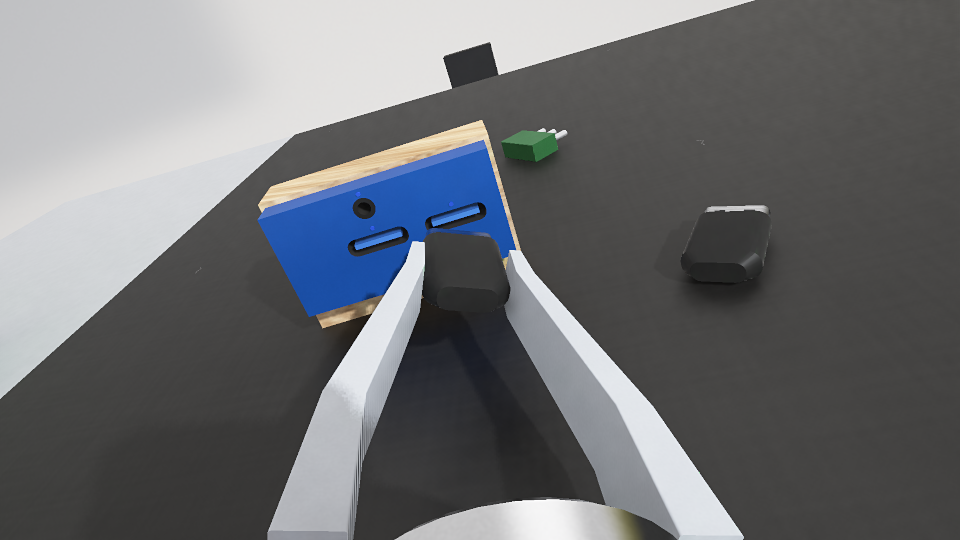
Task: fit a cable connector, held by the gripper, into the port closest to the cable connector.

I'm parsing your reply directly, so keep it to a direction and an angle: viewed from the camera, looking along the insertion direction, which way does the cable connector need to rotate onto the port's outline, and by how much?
counterclockwise 24°
